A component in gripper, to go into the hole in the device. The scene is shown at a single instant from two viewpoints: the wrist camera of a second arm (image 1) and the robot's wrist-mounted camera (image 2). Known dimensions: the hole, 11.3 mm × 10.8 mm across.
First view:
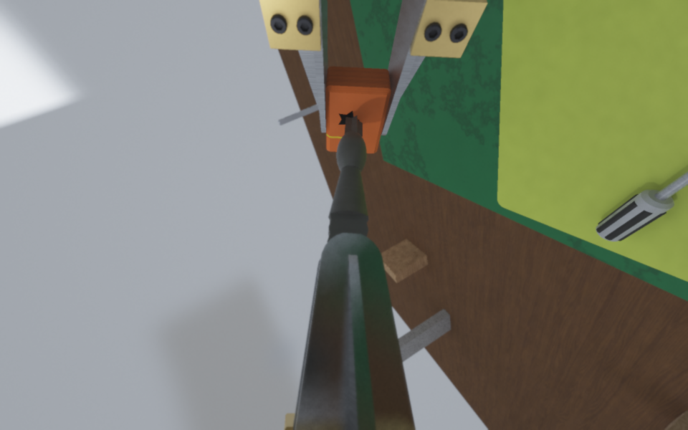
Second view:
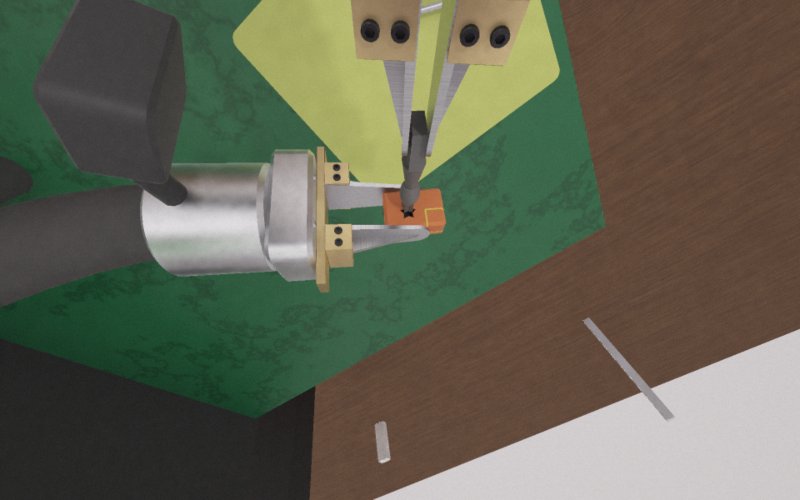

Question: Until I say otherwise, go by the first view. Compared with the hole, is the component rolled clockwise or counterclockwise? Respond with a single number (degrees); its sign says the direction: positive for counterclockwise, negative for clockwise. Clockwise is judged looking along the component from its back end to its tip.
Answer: -1

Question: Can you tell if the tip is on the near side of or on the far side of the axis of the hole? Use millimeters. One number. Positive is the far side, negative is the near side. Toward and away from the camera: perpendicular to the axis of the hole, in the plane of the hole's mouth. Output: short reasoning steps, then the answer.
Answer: The first view: tip at (353, 121), hole at (348, 119)
The second view: tip at (407, 207), hole at (408, 212)
Let g be the gap along the axis, d the offset away from the first view's camera, and s the offset to the right in the first view
s ≈ 2.6 mm
In the first view it looks 1.0 mm out along the axis: 0.66 g + 0.75 d - 0.01 s = 1.0
In the second view it looks -0.6 mm across the axis (right is positive): 0.96 d - 0.29 s = -0.6
Solving: g = 1.4 mm, d = 0.2 mm
=> +0.2

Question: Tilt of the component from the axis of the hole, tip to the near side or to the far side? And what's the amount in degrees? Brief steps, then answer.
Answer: If it were straight, the component would be seen about 42° from end-on
It's seen about 41° from end-on
Its back end leans 42 - 41 = 1° to the near side, so its tip points to the far side
=> 1° to the far side
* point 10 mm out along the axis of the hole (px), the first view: (347, 134)
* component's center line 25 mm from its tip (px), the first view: (351, 161)
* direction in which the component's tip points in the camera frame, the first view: [0.06, -0.87, 0.48]
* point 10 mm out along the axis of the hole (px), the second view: (409, 204)
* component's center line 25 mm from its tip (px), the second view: (410, 188)
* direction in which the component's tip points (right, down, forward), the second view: [-0.01, 0.34, 0.94]
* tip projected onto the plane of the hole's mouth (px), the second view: (407, 208)
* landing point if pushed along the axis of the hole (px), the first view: (353, 119)
